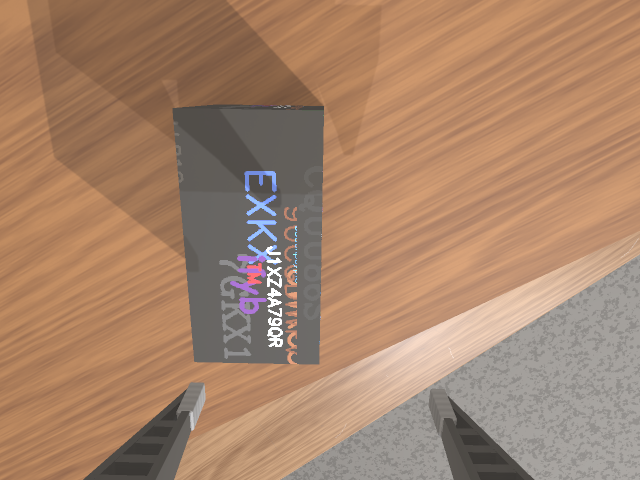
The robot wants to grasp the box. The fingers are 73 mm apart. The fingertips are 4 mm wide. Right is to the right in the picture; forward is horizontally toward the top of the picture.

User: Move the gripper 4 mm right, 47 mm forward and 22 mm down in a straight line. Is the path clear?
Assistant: Yes
